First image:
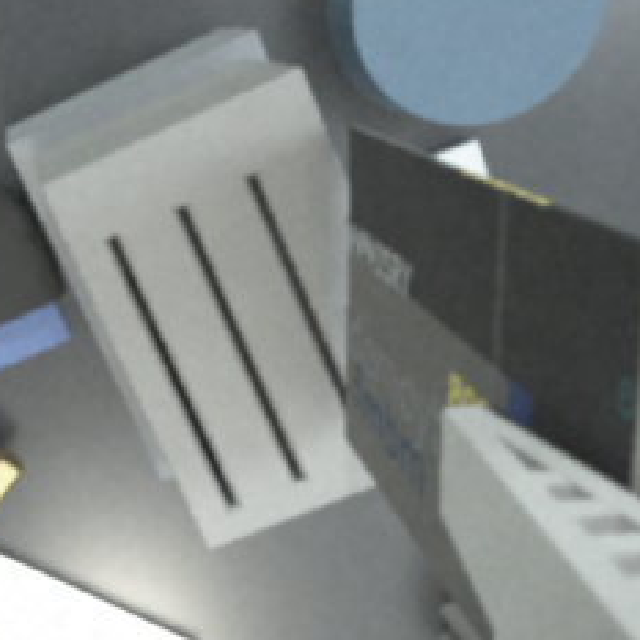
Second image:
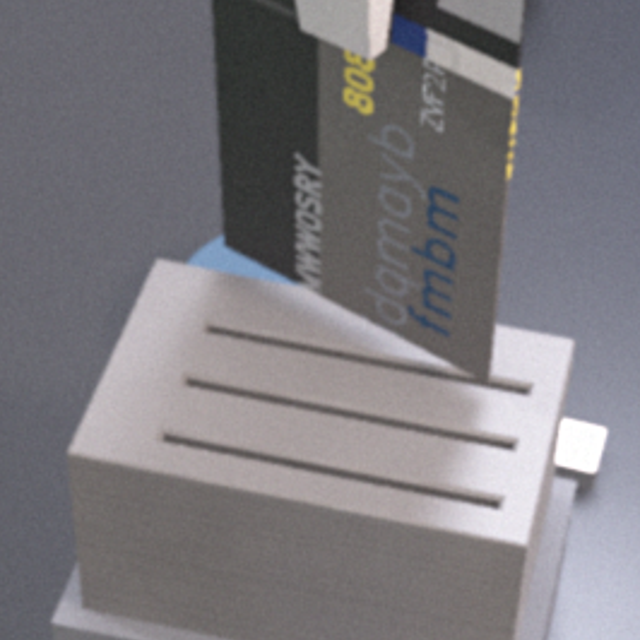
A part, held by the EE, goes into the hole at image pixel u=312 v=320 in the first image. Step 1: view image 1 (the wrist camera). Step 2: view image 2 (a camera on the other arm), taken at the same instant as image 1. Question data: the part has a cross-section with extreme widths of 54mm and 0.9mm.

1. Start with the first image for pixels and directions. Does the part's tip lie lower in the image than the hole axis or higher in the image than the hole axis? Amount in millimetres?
higher, 6.7 mm
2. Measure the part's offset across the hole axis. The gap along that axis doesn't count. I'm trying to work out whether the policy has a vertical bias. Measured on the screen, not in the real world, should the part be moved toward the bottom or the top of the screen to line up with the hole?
Bottom
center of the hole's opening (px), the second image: (366, 357)
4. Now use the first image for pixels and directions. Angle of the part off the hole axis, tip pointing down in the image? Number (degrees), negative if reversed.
-1
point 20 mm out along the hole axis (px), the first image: (351, 358)
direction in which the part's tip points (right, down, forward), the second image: [-0.06, 0.67, 0.74]
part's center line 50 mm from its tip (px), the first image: (466, 398)
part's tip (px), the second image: (353, 312)
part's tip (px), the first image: (349, 287)
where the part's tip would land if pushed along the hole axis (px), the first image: (344, 282)
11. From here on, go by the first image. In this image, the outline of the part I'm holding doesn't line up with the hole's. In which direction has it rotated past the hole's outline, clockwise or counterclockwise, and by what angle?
Clockwise, 21°.
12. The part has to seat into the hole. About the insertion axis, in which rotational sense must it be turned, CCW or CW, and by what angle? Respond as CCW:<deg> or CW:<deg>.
CCW:21
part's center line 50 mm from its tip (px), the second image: (358, 87)
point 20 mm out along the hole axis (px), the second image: (371, 270)
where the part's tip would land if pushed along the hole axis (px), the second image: (353, 323)
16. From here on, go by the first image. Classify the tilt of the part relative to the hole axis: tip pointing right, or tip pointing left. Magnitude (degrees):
right, 3°
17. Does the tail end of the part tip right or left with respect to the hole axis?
left
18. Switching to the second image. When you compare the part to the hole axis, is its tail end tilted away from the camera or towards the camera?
towards
